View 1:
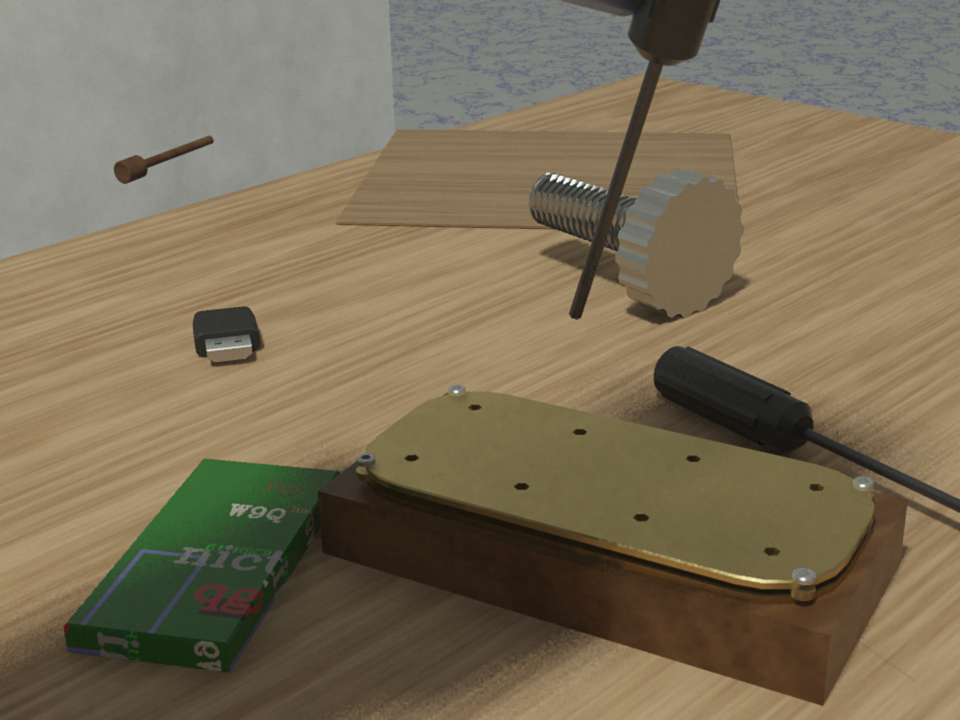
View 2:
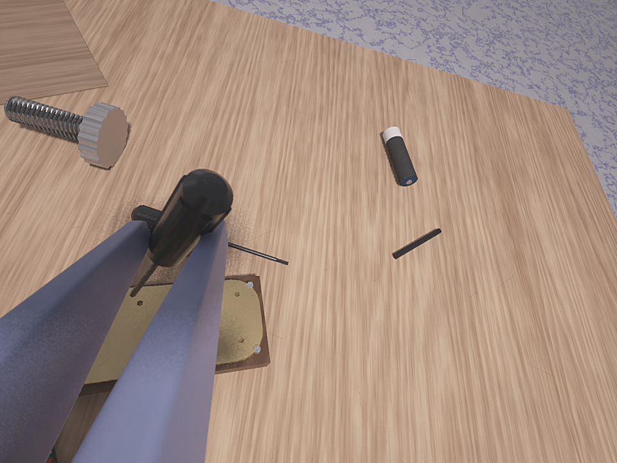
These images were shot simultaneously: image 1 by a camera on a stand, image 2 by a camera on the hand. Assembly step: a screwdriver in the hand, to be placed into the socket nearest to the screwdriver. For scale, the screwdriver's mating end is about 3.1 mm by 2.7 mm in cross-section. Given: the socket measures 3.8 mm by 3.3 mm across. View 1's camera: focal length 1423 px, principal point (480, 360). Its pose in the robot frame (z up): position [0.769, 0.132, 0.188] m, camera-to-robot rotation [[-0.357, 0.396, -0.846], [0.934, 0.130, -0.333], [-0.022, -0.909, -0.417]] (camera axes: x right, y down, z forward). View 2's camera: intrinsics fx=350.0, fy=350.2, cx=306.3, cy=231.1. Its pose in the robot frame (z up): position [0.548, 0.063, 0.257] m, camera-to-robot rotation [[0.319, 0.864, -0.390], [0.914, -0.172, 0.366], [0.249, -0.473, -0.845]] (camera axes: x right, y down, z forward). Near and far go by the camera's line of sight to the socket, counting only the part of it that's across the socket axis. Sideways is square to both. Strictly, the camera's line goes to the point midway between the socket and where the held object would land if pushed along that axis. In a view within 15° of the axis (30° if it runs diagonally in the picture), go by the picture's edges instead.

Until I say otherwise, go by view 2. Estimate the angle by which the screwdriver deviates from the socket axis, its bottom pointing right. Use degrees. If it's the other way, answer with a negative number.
-14

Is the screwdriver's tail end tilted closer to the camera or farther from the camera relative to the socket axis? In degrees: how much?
closer, 13°

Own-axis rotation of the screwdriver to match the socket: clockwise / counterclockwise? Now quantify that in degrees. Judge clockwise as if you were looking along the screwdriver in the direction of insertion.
Unclear from this view: somewhere between 23° clockwise and 18° counterclockwise. I'd look again from closer, or from another side.

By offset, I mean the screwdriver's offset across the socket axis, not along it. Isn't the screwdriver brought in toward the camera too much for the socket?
Yes
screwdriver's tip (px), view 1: (574, 316)
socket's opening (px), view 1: (579, 432)
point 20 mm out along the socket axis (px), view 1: (580, 359)
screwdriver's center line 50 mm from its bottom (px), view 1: (633, 133)
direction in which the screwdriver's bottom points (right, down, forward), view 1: [-0.21, 0.77, 0.61]
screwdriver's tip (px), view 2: (132, 294)
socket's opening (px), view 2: (139, 303)
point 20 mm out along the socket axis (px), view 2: (134, 292)
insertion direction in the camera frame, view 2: [-0.25, 0.47, 0.85]
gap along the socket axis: 33.7 mm
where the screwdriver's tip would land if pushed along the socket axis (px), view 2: (141, 312)
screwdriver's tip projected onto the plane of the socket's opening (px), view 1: (573, 442)

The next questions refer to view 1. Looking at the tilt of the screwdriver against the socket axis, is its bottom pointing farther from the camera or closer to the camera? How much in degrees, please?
farther, 13°
